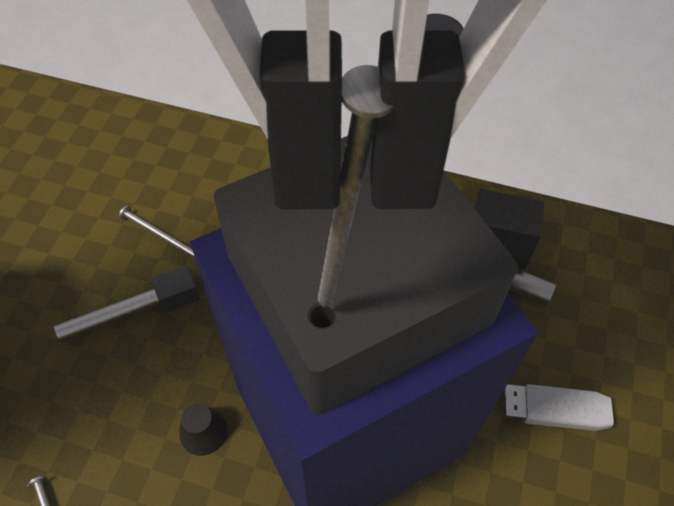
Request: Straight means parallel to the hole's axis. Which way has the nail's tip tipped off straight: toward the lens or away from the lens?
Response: Away from the lens, by 7°.
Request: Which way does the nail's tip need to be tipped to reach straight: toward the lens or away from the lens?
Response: Toward the lens, by 7°.
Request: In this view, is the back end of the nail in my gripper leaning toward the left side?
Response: No
